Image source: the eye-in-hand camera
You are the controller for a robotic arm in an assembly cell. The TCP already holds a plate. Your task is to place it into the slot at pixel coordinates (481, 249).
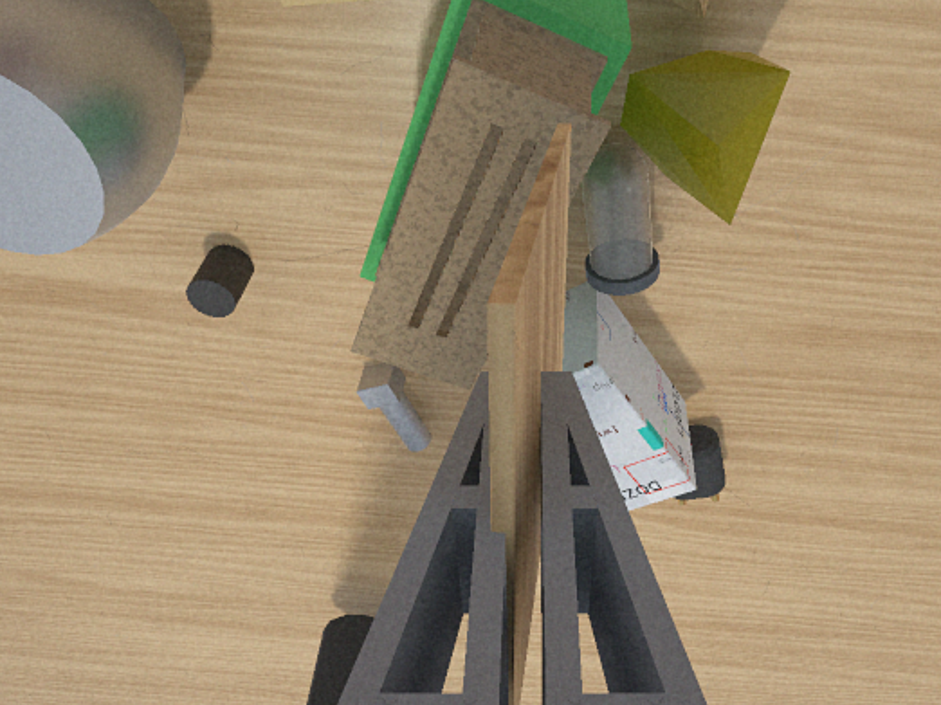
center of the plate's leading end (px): [559, 276]
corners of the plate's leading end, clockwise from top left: [557, 124], [571, 124], [561, 403], [550, 402]
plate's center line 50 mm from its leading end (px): [534, 404]
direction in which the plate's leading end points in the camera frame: [0.10, -0.46, 0.88]
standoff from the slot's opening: 22 mm
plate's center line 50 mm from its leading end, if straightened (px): [552, 475]
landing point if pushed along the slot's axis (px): [562, 216]
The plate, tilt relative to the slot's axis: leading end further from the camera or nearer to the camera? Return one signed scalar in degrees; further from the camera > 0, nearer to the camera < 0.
+15.5
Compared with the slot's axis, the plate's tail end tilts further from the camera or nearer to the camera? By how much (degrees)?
nearer, 15.5°
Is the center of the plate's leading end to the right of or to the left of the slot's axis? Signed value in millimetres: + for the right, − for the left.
+17
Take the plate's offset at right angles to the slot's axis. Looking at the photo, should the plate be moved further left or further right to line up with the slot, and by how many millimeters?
Further left, 17 mm
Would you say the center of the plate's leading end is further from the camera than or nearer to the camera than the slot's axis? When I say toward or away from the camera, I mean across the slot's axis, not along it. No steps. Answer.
nearer
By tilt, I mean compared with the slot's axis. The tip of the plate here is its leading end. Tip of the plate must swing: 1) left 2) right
1
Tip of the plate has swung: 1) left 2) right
2
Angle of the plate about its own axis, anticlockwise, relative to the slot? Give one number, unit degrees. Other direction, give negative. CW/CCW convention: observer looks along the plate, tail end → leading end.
+23.4
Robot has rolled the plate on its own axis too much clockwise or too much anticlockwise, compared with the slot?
anticlockwise
